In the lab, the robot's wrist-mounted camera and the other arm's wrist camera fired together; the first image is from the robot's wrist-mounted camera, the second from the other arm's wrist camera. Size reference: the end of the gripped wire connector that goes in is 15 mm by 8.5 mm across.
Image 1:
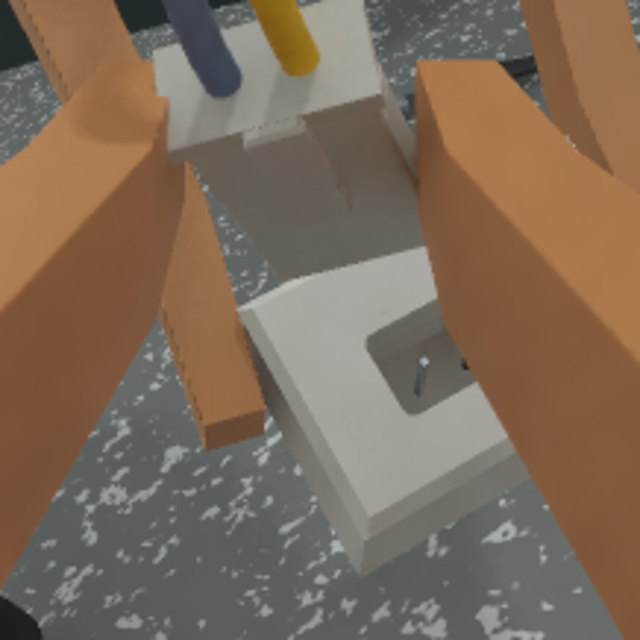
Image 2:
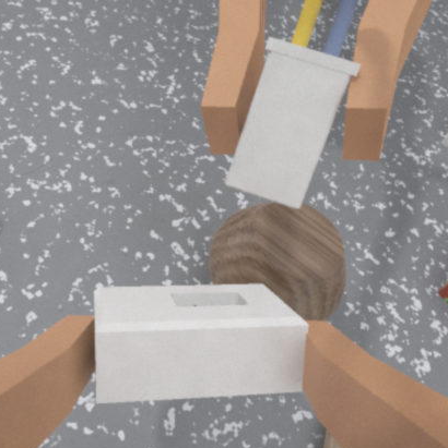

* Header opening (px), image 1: [450, 342]
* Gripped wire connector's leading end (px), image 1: [352, 219]
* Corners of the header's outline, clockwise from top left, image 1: [360, 339], [489, 269], [541, 344], [409, 420]
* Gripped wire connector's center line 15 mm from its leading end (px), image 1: [306, 144]
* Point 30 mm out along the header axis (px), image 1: [480, 208]
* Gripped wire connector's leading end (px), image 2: [262, 195]
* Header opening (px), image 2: [208, 298]
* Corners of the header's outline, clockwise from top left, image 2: [170, 293], [237, 291], [249, 304], [177, 306]
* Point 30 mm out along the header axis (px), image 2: [215, 159]
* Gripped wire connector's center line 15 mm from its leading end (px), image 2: [289, 119]
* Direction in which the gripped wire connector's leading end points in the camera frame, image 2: [-0.29, 0.91, 0.30]
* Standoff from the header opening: 23.7 mm
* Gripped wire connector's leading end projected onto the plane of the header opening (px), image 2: [254, 308]
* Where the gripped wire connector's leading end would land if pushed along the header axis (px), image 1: [346, 322]
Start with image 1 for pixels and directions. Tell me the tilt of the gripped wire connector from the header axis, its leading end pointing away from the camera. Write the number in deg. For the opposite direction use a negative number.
4
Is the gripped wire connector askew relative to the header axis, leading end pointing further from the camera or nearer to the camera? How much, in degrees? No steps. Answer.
4 deg further
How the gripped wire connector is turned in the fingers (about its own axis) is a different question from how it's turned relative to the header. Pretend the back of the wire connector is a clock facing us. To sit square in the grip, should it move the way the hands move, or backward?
It should move the way the hands move, 9°.
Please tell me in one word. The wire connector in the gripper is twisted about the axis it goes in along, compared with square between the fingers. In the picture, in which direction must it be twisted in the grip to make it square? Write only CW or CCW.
CW
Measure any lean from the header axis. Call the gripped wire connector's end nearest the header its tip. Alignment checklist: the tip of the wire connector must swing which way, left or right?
left
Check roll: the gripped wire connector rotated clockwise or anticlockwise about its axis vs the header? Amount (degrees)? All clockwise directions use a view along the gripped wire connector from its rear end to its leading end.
21 deg clockwise
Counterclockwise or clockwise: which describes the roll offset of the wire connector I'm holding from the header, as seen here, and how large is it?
Clockwise, 21°.
